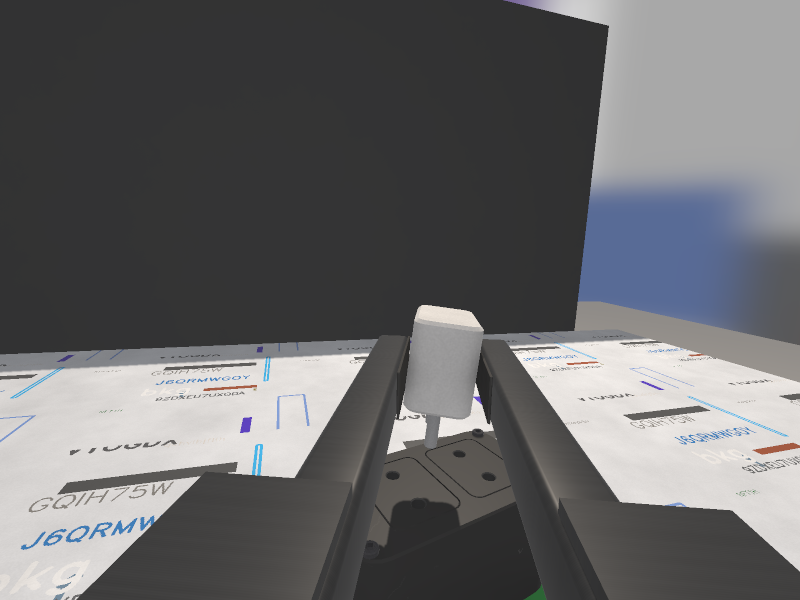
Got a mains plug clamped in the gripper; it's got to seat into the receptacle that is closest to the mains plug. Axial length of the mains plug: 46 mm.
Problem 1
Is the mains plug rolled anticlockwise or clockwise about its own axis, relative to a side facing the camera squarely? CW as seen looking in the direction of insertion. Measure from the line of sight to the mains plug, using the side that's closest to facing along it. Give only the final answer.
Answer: Anticlockwise

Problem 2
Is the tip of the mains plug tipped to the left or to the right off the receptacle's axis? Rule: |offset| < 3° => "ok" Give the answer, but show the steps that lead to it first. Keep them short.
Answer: Tip at [430, 434]
30 mm back along its center line: [441, 357]
If it were straight, that would be at [434, 357]
The difference has a component of 7.2 px to the right
At about 2.75 px/mm, that's 7.2 / 2.75 = 2.6 mm
Its top leans asin(2.6 / 30) = 5° that way, so its tip points to the left
Final answer: Left

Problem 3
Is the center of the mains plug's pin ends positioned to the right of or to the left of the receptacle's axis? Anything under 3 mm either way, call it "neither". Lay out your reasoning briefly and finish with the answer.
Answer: Tip at [430, 434], receptacle at [404, 488]
Gap along the axis ≈ 23.0 mm
Pushed straight in, it lands at [427, 489]
Its miss has a component of 22.4 px to the right
Scale that way ≈ 2.6 px/mm
Offset = 22.4 / 2.6 = 8.6 mm
Final answer: Right

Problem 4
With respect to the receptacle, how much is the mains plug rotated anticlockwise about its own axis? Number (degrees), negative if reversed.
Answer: -36
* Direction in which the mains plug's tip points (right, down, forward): [-0.13, 0.98, 0.12]
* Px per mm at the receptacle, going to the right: 2.6
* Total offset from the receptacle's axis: 8.6 mm
